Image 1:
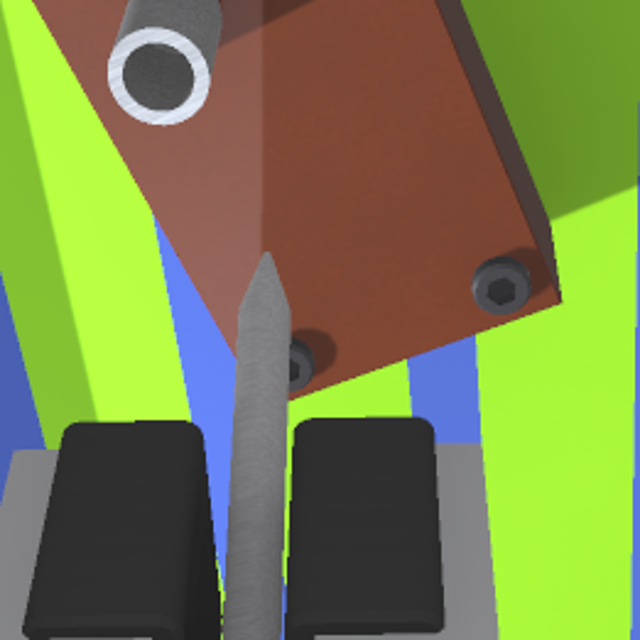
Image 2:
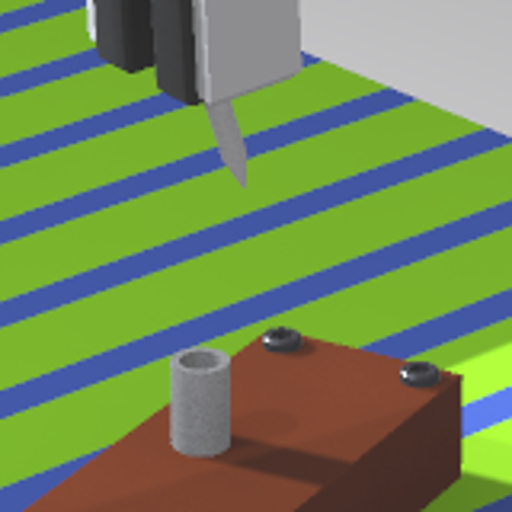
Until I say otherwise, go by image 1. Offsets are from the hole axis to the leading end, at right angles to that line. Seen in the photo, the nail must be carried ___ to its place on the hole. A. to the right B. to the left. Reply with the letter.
B
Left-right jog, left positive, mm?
12.1 mm
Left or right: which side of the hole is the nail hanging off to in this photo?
right
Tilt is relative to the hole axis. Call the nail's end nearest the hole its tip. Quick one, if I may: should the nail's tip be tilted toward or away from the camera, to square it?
Away
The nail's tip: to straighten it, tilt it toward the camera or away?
Away, by 18°.
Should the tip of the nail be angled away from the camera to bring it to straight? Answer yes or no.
yes
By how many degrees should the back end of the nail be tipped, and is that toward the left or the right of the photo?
5°, toward the left.
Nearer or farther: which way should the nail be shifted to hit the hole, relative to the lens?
Farther
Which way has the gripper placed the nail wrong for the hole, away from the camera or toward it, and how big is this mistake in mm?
Toward the camera, 3.3 mm.
